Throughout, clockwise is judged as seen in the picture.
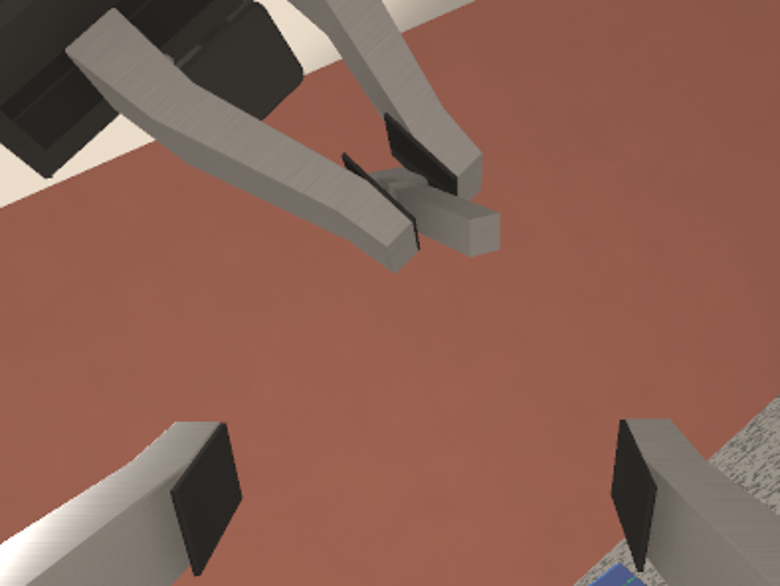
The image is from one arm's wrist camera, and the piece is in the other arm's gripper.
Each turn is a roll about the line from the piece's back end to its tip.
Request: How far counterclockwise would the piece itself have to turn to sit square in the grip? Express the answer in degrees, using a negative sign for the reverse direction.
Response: 31
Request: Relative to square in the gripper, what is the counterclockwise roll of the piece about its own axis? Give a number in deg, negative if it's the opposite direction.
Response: -31
